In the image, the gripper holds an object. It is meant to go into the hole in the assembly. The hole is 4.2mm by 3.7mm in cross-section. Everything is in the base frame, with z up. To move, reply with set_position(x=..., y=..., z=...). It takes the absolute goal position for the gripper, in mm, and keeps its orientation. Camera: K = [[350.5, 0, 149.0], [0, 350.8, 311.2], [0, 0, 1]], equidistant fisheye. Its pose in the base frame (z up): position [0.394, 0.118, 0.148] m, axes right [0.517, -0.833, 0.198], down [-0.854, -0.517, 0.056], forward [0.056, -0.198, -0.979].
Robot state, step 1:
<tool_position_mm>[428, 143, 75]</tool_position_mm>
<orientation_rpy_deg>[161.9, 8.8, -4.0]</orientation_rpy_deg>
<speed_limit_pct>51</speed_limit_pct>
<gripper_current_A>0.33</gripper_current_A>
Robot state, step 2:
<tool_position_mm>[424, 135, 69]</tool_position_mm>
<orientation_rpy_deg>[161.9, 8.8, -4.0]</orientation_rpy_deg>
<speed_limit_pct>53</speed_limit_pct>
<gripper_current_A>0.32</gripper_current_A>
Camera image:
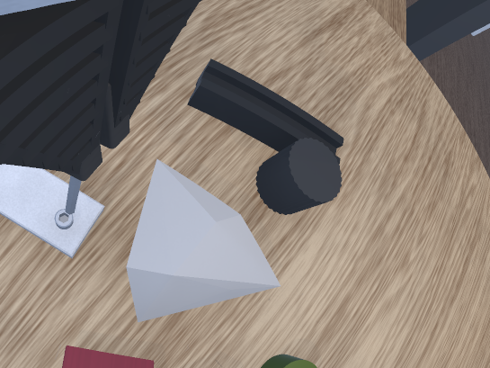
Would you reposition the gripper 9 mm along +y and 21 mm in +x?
set_position(x=445, y=144, z=69)
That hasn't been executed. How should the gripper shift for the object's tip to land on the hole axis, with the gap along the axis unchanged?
set_position(x=422, y=137, z=69)
